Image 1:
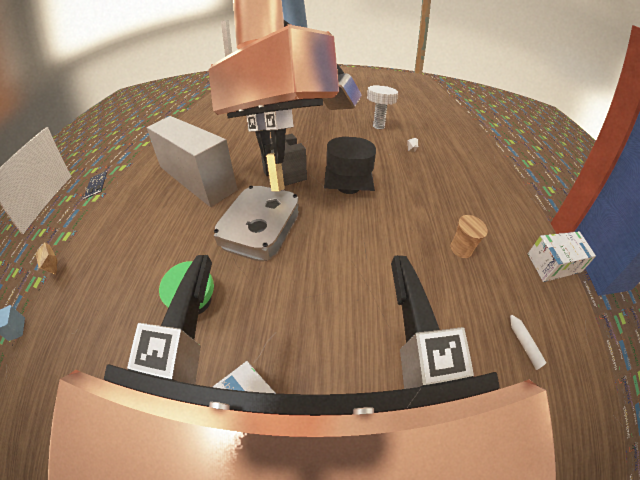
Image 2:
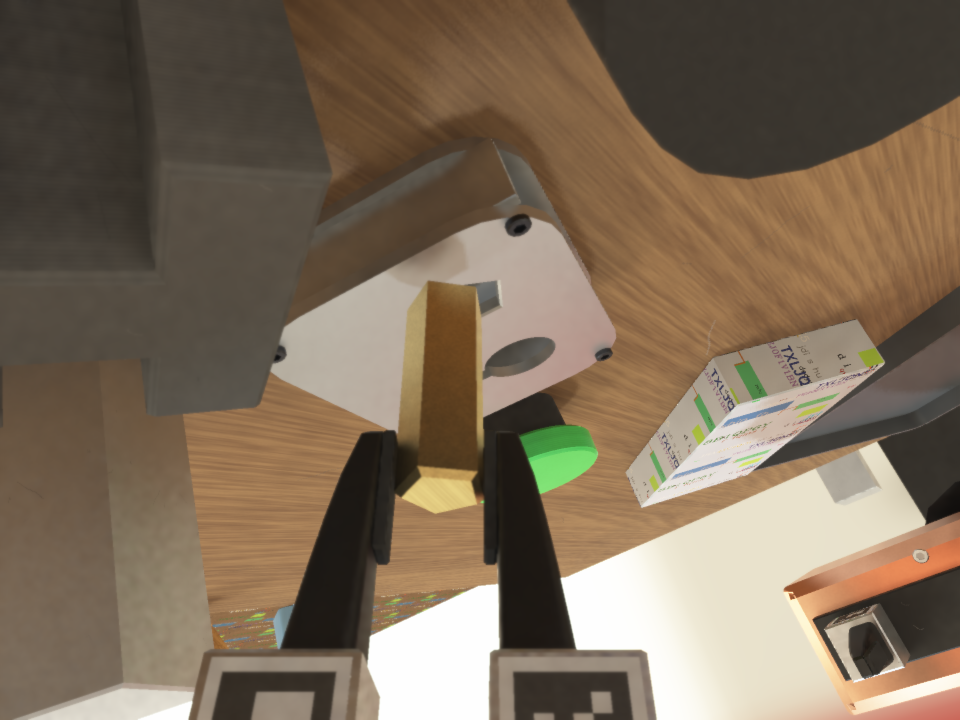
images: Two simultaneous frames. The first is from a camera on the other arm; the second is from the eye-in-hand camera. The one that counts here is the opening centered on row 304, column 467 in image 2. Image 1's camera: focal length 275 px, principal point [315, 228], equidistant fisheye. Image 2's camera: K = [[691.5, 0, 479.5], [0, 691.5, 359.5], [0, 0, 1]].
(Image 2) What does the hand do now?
Swing the held piece's back end 15 degrees to the right and 15 degrees further from the camera, pivoting on its tip. Move the held piece 3.4 mm to the right and 13.4 mm further from the camera. Then push it straight in.
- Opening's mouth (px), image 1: [272, 203]
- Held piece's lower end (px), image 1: [277, 190]
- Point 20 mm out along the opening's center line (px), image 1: [270, 186]
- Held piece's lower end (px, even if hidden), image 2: [446, 302]
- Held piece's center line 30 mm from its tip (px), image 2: [442, 451]
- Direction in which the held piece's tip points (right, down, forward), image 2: [-0.01, -0.78, 0.63]
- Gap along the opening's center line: 6.0 mm
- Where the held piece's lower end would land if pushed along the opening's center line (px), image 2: [437, 275]
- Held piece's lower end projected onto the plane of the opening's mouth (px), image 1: [278, 194]
